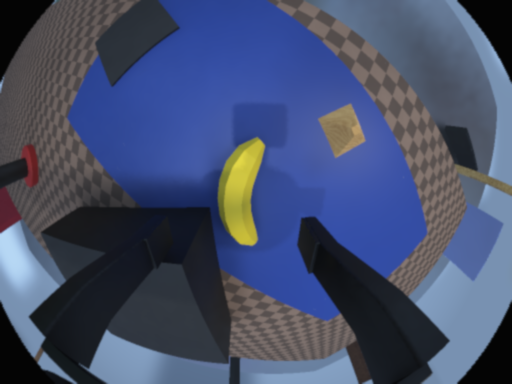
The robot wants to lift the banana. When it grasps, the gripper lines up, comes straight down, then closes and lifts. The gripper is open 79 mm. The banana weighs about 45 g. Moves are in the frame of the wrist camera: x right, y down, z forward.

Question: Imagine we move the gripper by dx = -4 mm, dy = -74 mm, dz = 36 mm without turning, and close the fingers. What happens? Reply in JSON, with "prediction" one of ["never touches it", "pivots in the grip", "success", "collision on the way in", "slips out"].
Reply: {"prediction": "never touches it"}

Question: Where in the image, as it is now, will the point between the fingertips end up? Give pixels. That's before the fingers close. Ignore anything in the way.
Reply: (233, 130)

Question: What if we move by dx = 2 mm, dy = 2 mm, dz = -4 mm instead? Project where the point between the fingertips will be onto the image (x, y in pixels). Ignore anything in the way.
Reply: (234, 237)

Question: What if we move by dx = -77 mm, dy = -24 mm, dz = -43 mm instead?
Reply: (80, 191)
